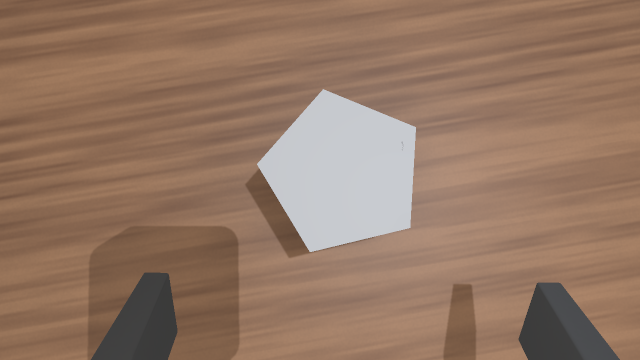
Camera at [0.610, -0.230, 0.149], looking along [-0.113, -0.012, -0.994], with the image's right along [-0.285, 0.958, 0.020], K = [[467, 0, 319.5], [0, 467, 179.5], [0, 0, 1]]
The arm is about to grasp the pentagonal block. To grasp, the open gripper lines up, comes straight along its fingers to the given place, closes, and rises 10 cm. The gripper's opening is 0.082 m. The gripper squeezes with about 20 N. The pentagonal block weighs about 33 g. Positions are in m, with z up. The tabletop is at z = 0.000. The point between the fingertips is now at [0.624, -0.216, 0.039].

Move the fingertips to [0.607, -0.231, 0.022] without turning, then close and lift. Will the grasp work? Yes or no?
Yes

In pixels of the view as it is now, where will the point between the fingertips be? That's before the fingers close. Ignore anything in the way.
[310, 220]

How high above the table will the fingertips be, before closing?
0.022 m

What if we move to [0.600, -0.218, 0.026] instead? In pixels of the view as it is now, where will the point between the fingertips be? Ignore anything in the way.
[365, 208]
